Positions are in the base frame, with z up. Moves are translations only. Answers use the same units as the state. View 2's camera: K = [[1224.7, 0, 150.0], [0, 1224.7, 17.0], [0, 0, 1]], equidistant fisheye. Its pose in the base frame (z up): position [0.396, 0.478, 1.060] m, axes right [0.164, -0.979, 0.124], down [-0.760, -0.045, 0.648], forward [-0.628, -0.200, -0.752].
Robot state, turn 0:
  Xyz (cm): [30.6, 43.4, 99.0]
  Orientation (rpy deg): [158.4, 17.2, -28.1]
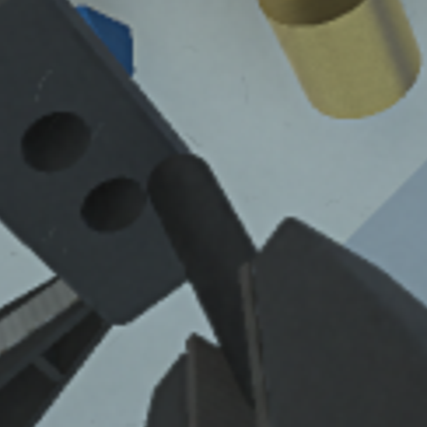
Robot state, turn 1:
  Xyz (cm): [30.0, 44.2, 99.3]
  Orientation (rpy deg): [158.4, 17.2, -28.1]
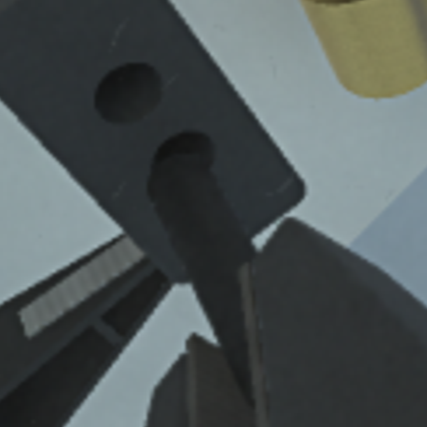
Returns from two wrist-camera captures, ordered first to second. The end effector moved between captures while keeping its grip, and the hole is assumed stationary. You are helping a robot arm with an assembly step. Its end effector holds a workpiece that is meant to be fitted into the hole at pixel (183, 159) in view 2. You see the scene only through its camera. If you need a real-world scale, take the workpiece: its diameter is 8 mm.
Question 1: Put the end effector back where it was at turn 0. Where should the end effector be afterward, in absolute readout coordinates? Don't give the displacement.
[30.6, 43.4, 99.0]

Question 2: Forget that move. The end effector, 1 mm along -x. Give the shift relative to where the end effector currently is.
[-0.1, 0.0, 0.0]
